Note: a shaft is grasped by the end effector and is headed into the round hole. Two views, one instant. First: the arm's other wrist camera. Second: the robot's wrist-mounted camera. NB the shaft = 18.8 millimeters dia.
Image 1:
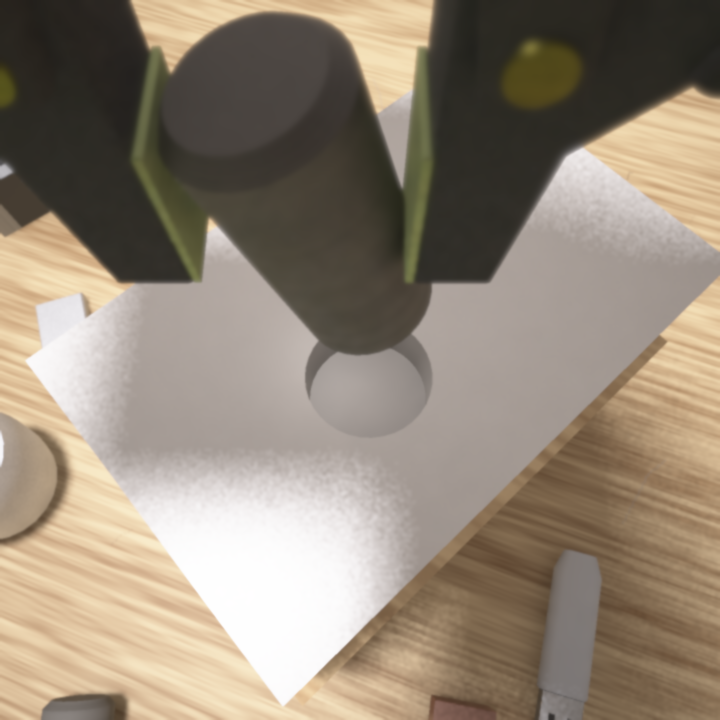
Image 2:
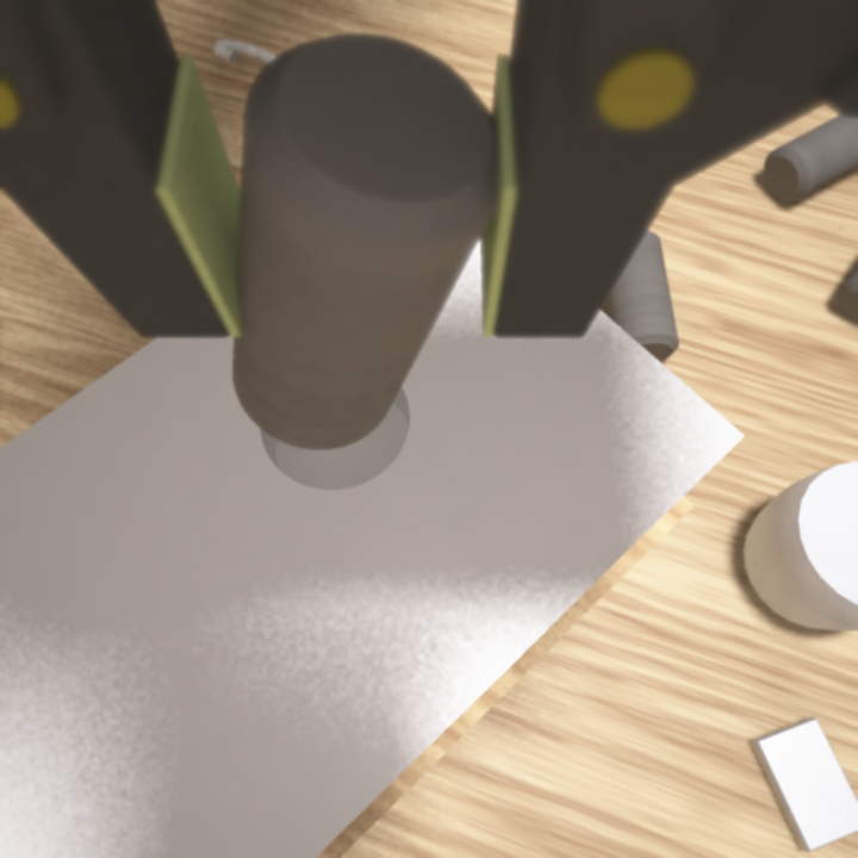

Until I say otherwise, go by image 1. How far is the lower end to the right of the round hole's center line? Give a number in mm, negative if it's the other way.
-0.4
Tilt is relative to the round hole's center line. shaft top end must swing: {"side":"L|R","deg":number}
{"side":"R","deg":15}
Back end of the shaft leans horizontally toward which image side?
Left
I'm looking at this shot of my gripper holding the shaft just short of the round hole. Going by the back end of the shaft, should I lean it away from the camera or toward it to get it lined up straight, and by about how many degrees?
Away from the camera, 2°
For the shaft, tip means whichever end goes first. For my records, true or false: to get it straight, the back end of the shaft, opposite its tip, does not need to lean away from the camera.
False
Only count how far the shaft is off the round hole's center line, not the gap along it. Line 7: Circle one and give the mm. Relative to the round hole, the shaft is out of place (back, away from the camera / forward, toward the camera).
Back, away from the camera, 4.0 mm
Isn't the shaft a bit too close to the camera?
No
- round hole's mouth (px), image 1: [368, 375]
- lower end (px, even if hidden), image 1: [368, 298]
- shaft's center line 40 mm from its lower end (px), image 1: [248, 90]
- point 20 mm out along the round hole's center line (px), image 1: [370, 325]
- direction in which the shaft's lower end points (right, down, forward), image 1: [0.26, 0.34, 0.90]
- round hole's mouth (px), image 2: [335, 418]
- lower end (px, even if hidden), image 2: [314, 382]
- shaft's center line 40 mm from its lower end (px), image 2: [385, 126]
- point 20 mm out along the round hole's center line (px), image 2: [314, 354]
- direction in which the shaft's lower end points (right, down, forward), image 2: [-0.26, 0.38, 0.89]
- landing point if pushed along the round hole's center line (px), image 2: [335, 443]
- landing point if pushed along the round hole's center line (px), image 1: [367, 353]
